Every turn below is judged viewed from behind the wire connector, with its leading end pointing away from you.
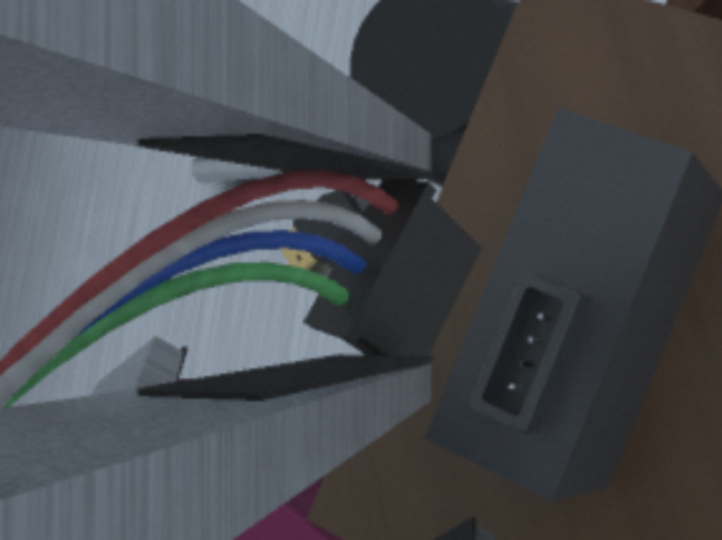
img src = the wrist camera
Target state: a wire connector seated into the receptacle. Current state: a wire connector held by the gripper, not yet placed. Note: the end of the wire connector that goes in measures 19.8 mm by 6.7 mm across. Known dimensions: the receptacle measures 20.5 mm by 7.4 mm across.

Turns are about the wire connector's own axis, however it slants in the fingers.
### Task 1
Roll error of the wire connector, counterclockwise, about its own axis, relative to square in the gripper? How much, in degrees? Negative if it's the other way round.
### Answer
-14
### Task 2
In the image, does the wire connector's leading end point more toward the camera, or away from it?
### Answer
Away
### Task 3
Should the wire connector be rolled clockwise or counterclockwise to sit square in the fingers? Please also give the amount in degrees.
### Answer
14° counterclockwise
